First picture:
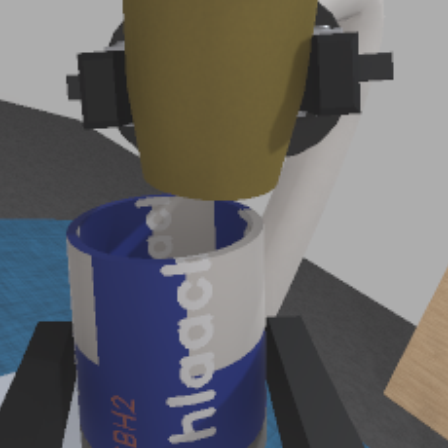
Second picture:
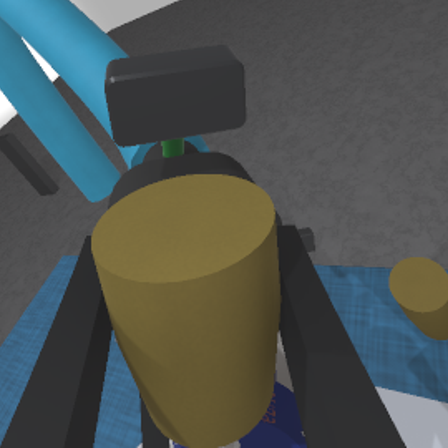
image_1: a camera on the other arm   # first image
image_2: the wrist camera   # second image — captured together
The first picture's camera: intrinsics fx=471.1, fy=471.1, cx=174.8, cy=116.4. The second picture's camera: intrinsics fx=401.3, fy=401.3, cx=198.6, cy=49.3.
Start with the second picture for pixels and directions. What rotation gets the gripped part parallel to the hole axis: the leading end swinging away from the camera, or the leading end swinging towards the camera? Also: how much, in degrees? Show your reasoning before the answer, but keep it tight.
If it were straight, the gripped part would be seen about 38° from end-on
It's seen about 43° from end-on
Its back end leans 43 - 38 = 5° away from the camera, so its leading end points towards the camera
Final answer: 5° away
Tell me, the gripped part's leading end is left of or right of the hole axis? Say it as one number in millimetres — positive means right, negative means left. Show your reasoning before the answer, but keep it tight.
Leading end at (209, 376), hole at (249, 382)
Gap along the axis ≈ 8.3 mm
Pushed straight in, it lands at (211, 407)
Its miss has a component of 38.8 px left
Scale that way ≈ 4.58 px/mm
Offset = 38.8 / 4.58 = 8.5 mm
Final answer: -8.5
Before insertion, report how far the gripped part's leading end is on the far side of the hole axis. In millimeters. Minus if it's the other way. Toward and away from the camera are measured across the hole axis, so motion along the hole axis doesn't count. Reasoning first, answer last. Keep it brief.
The second picture: leading end at (209, 376), hole at (249, 382)
The first picture: leading end at (209, 174), hole at (165, 221)
Let g be the gap along the axis, d the offset away from the second picture's camera, and s the offset to the right in the second picture
s ≈ -8.5 mm
In the second picture it looks 0.7 mm out along the axis: 0.6 g + 0.8 d + 0.05 s = 0.7
In the first picture it looks 8.8 mm out along the axis: 0.94 g - 0.33 d + 0.07 s = 8.8
Solving: g = 8.3 mm, d = -4.8 mm
Final answer: -4.8
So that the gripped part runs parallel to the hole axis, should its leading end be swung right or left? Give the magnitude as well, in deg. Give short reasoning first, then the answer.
Leading end at (209, 376)
30 mm back along its center line: (188, 245)
If it were straight, that would be at (200, 253)
The difference has a component of 13.3 px left
At about 5.13 px/mm, that's 13.3 / 5.13 = 2.6 mm
Its back end leans asin(2.6 / 30) = 5° that way, so its leading end points right
Final answer: 5° left
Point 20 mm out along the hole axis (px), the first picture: (160, 120)
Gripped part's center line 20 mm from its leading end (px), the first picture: (214, 75)
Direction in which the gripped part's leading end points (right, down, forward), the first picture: [-0.03, 0.97, 0.22]
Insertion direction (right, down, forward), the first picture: [0.04, 0.99, 0.13]
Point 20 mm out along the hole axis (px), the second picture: (246, 308)
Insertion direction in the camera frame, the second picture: [0.06, 0.97, 0.23]
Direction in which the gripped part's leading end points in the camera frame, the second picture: [0.15, 0.98, 0.14]
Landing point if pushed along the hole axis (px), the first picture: (210, 214)
